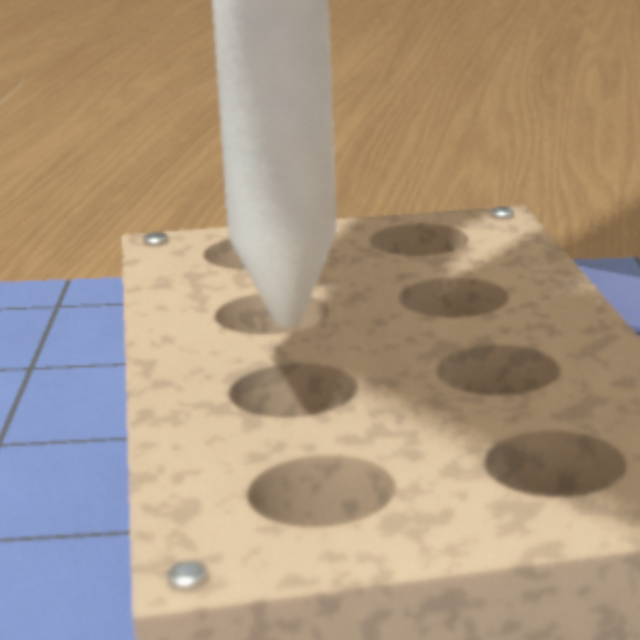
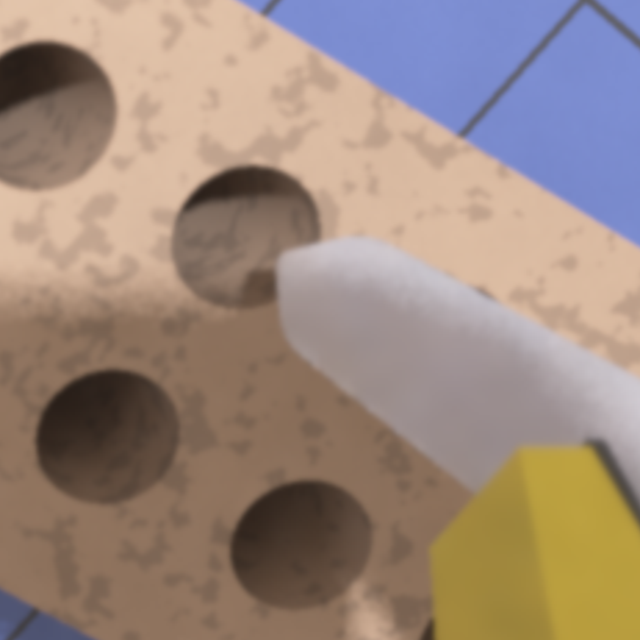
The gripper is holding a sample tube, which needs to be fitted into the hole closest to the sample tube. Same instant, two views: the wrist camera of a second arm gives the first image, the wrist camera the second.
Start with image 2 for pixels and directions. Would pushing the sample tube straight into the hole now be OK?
Yes. It's lined up and straight, so push it straight in.
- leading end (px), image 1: (287, 321)
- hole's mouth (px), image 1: (293, 389)
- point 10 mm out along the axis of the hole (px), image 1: (289, 318)
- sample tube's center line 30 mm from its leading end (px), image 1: (275, 92)
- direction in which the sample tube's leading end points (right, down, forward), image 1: [-0.01, 0.93, 0.37]
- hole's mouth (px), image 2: (245, 238)
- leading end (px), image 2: (291, 265)
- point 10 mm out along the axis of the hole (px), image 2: (287, 265)
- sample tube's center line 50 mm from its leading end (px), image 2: (629, 487)
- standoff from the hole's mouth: 9.2 mm
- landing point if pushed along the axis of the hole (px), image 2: (253, 240)
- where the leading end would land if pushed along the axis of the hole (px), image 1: (291, 386)
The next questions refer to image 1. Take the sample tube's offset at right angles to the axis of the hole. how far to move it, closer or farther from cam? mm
closer, 0.9 mm
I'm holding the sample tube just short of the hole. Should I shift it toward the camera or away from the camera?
I should shift it toward the camera.
